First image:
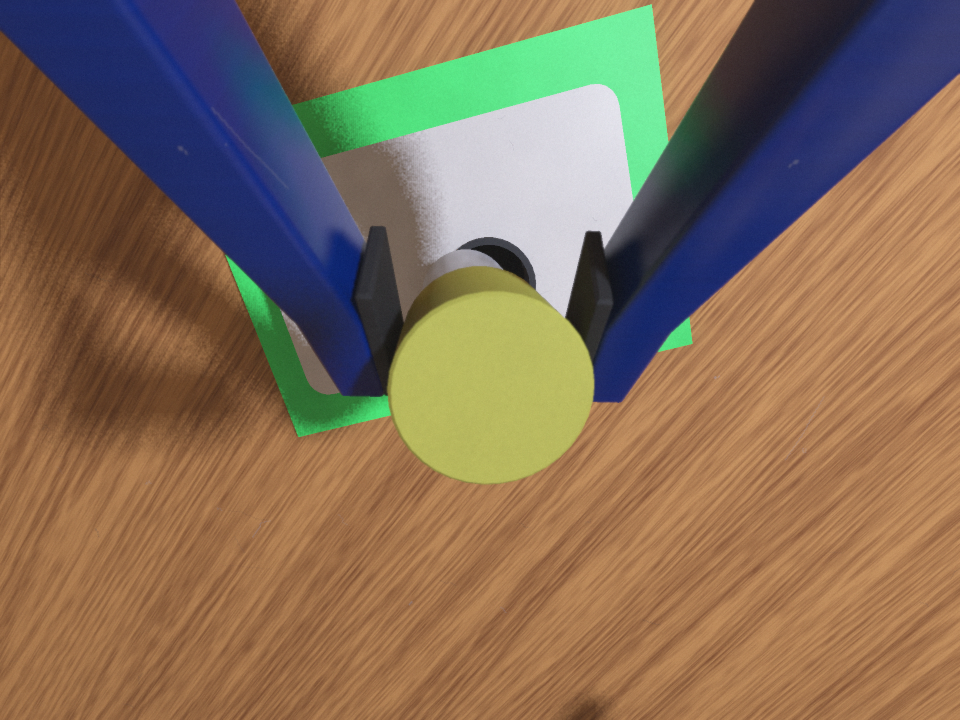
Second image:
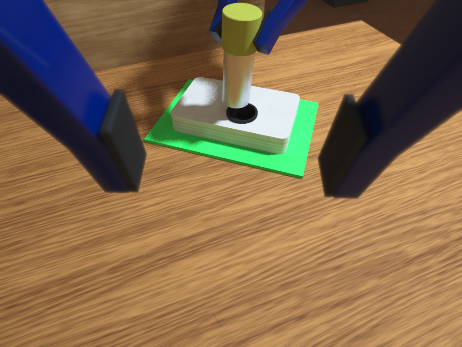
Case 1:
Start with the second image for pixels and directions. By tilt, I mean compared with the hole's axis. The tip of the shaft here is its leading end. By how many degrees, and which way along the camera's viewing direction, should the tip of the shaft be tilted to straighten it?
2.0° toward the camera
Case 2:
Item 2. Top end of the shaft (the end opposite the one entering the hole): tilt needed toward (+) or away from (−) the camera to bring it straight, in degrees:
-2.0°
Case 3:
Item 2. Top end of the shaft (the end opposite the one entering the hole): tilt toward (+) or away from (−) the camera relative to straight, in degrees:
2.0°
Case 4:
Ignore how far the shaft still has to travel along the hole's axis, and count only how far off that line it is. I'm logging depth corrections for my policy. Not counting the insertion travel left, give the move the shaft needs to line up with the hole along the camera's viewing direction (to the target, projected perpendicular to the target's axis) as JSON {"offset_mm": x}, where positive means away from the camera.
{"offset_mm": -3.3}
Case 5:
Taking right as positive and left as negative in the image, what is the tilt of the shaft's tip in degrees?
-2.9°
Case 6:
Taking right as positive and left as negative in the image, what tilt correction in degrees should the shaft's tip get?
2.9°
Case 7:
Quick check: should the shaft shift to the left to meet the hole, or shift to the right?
It should shift to the right.
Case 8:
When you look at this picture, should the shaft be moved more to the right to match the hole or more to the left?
right
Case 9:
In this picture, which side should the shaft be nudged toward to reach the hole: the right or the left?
It should be nudged toward the right.
